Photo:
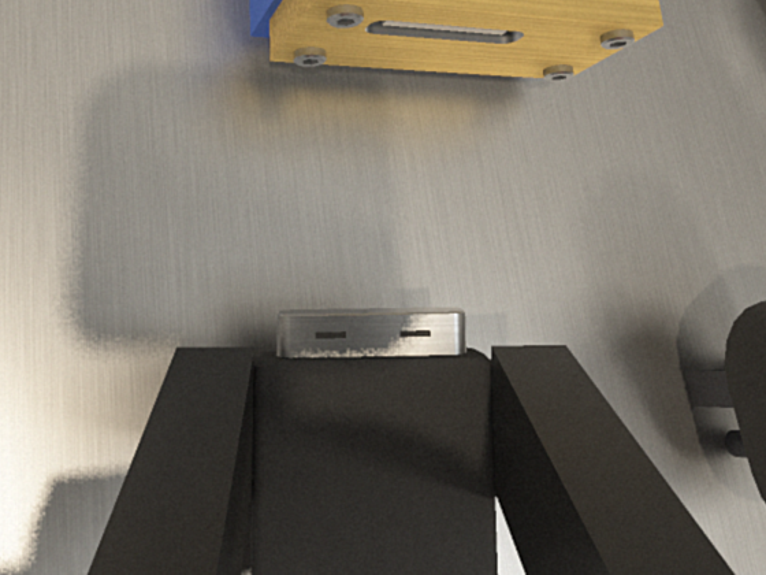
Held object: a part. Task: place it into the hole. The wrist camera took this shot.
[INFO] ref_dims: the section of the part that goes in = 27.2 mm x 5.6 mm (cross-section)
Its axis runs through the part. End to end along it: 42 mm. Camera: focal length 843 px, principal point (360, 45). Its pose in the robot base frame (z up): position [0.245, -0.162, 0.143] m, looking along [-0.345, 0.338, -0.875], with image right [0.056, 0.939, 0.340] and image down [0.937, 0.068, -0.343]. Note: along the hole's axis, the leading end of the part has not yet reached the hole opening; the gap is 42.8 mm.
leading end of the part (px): (371, 310)
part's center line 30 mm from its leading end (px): (373, 535)
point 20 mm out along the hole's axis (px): (458, 152)
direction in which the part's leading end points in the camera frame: [-0.01, -0.98, 0.18]
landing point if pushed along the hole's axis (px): (355, 35)
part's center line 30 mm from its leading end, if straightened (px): (385, 546)
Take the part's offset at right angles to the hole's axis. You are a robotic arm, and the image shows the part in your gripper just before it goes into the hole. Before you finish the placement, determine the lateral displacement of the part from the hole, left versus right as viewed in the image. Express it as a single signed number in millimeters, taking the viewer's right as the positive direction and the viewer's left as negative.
-14.8 mm
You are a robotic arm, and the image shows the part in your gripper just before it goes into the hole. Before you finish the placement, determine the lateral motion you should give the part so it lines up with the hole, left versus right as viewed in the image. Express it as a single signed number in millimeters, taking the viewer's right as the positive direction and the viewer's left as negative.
+14.8 mm
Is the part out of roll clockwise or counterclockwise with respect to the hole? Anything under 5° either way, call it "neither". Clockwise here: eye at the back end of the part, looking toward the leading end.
counterclockwise
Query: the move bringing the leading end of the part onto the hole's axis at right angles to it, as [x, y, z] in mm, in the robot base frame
[0.0, 14.4, 4.3]
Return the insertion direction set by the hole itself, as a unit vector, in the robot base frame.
[-1.00, 0.00, 0.00]
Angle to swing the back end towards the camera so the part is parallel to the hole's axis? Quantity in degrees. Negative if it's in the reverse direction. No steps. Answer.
10
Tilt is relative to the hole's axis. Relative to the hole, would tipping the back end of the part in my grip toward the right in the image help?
Yes
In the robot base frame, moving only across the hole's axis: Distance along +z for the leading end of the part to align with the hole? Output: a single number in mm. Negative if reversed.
4.3
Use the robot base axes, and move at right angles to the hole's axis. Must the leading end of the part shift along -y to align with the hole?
no
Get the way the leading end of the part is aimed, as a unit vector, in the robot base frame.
[-0.98, -0.01, 0.18]
